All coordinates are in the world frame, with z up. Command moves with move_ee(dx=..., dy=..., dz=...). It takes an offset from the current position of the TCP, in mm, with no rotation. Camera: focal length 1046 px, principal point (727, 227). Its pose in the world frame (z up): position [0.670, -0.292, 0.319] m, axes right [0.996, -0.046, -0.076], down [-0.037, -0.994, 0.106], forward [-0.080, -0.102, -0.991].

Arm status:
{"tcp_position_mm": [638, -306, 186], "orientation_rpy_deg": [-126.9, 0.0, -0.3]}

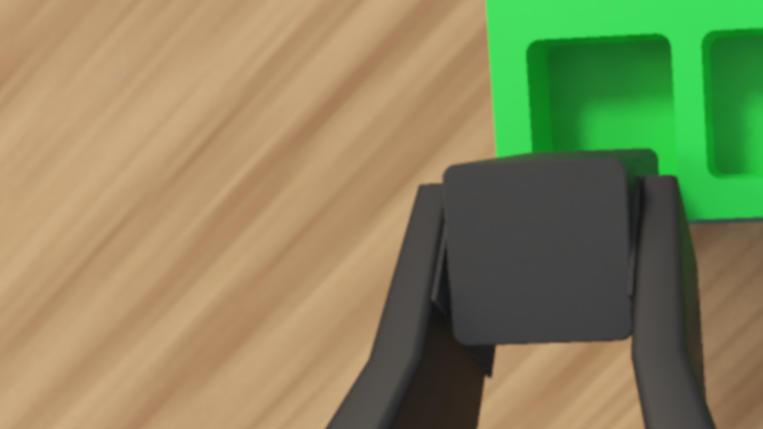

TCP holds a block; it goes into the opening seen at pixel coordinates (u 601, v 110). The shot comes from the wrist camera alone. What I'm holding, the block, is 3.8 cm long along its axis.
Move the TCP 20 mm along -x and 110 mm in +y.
move_ee(dx=-20, dy=110, dz=0)
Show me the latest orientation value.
[-126.9, 0.0, -0.3]
